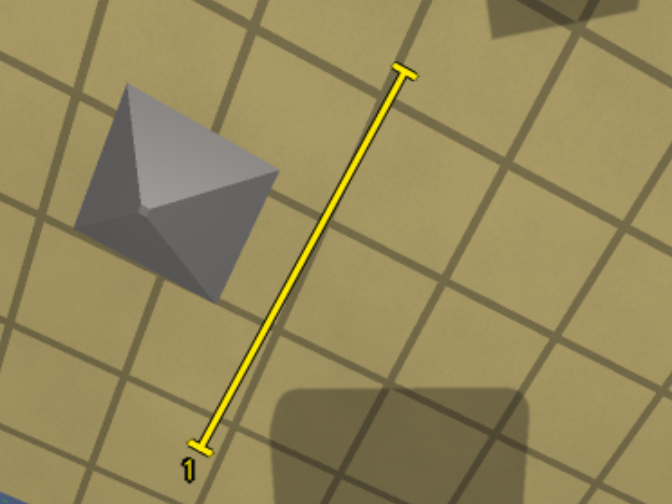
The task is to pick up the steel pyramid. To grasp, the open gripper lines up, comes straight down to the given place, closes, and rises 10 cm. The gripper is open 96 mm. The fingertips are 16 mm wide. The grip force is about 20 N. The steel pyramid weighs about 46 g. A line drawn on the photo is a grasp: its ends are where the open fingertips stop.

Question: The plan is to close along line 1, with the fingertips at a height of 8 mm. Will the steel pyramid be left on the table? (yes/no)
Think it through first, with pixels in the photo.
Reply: Open fingertips: (200, 448) and (404, 71)
Way in: clear.
Between the pads: nothing. They close 15 mm to the side of it.
Answer: yes
